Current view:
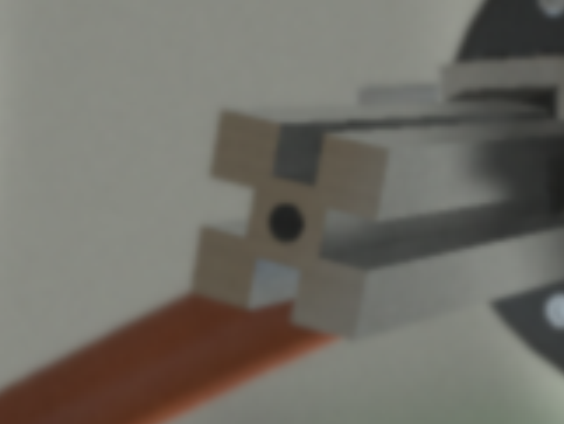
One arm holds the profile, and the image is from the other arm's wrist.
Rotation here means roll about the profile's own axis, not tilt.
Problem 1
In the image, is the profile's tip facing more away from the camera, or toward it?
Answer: toward
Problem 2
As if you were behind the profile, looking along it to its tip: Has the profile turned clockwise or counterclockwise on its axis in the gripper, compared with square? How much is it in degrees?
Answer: counterclockwise, 14°
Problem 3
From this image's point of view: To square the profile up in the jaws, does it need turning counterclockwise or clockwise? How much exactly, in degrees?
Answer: counterclockwise, 14°
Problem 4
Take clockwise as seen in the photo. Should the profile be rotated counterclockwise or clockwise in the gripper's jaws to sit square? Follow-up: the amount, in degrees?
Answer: counterclockwise, 14°
